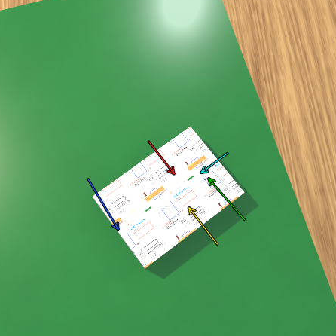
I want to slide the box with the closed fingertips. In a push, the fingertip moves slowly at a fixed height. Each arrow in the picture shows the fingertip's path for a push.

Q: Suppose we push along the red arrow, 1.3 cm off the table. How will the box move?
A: It slides, and turns clockwise by about 20° (seen from above).
